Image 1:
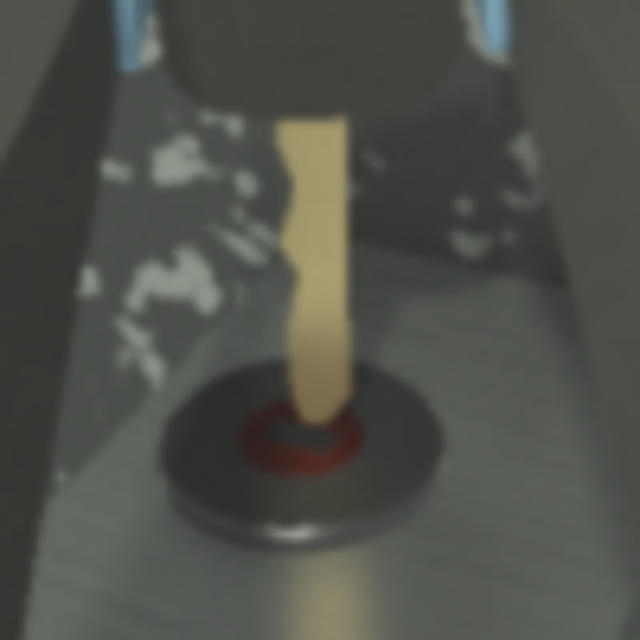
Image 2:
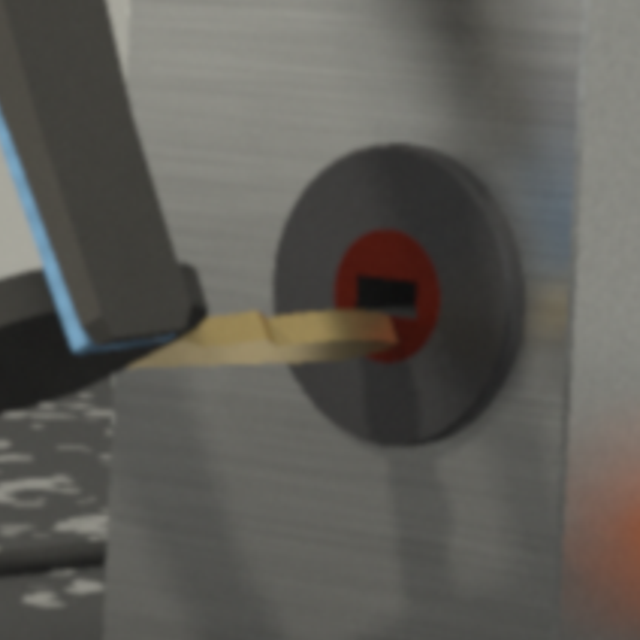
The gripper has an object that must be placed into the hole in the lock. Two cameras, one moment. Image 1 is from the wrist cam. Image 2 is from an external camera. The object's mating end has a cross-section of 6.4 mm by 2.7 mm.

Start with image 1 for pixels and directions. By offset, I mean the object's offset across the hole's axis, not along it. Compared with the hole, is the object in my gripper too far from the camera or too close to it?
It's too far from the camera.
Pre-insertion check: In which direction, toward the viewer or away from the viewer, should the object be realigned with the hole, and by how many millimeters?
Toward the viewer, 3.1 mm
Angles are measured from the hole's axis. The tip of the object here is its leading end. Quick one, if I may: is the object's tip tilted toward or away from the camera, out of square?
Away
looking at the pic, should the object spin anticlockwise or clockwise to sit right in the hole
clockwise
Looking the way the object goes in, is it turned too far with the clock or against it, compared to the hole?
Against it
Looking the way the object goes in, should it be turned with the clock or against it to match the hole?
With it
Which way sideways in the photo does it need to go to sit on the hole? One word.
left
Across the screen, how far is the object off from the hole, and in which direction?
1.4 mm to the right
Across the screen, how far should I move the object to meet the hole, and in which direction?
1.4 mm to the left
